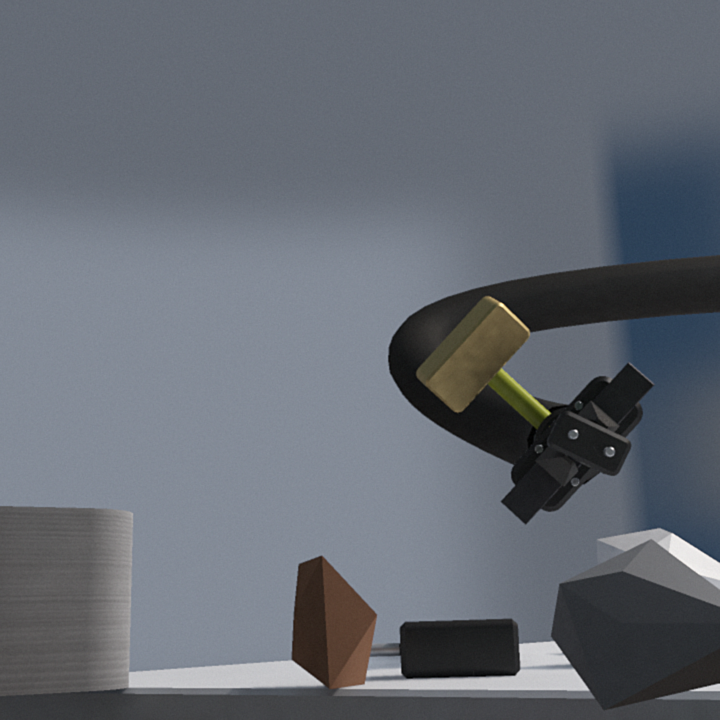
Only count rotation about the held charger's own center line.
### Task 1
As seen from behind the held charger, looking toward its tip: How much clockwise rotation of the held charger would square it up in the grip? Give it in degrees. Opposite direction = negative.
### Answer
-16
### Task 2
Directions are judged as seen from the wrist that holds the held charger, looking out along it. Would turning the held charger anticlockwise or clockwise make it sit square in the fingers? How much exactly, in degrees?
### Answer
16° anticlockwise
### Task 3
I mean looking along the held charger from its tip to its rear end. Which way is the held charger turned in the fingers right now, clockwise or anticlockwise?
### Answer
Anticlockwise
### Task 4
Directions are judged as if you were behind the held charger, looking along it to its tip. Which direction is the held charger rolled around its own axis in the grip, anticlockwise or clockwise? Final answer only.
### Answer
Clockwise
